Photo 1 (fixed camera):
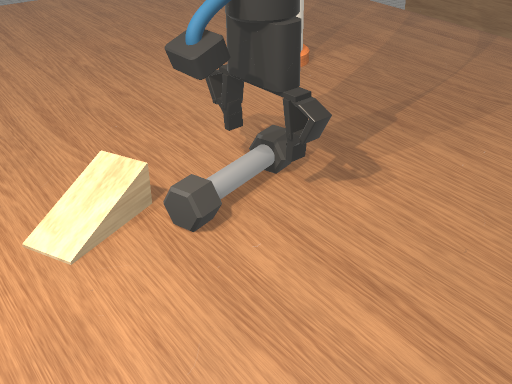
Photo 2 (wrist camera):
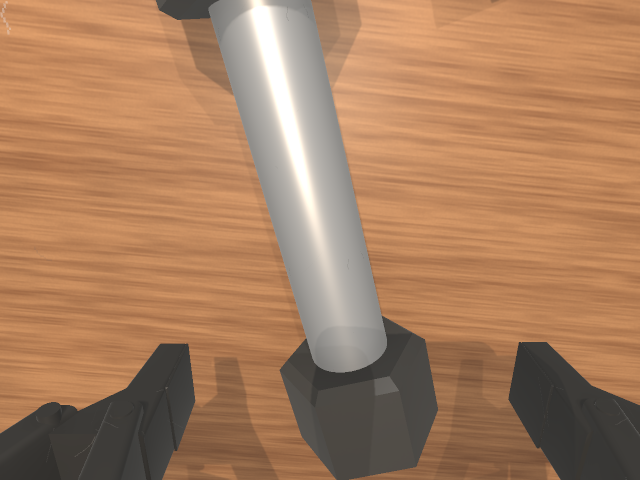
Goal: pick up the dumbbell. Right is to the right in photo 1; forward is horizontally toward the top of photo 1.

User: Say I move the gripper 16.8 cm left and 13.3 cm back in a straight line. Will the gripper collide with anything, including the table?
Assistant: Yes
